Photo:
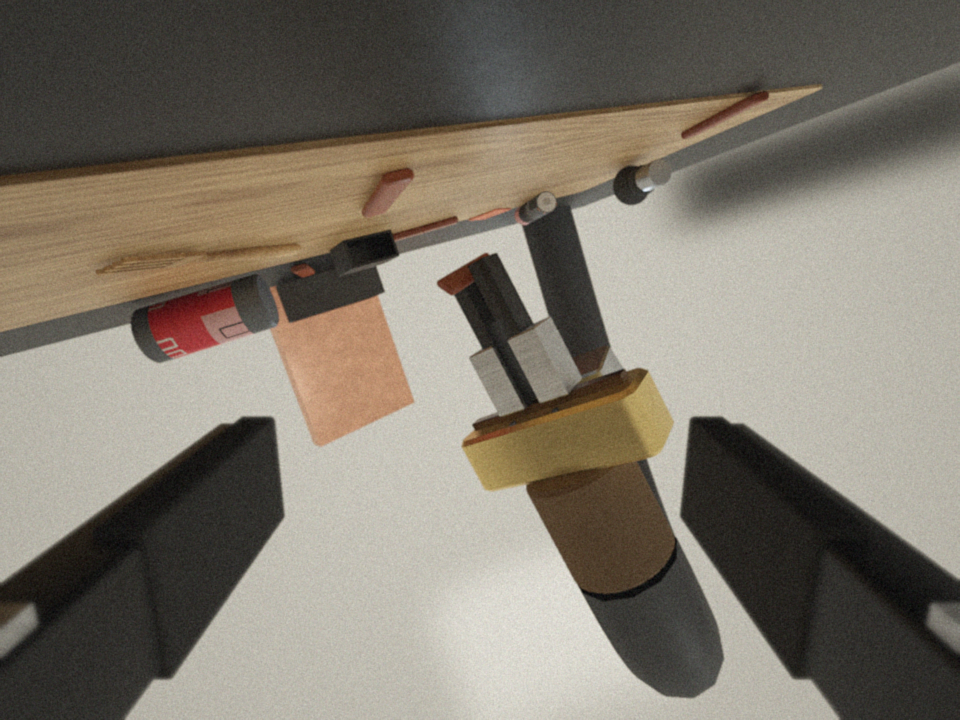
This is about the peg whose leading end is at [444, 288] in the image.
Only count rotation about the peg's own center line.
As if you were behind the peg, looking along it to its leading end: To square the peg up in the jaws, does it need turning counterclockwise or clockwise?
counterclockwise
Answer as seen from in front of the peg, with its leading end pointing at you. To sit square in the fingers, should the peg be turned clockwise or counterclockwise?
clockwise
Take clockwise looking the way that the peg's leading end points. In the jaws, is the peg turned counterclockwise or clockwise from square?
clockwise
